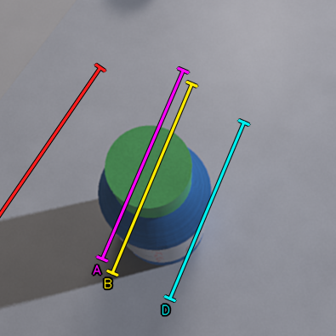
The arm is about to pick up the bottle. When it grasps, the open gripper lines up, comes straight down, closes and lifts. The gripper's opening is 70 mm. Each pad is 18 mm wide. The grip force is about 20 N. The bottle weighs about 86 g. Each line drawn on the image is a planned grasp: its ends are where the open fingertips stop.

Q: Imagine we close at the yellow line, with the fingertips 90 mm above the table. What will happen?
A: It's held firmly, and lifts cleanly.
